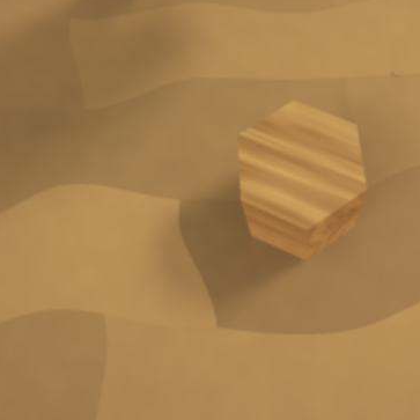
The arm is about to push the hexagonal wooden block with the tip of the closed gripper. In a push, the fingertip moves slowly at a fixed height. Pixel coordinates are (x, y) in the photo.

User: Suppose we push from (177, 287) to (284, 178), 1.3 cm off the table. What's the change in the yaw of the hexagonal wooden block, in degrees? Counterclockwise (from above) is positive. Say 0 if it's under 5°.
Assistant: -20
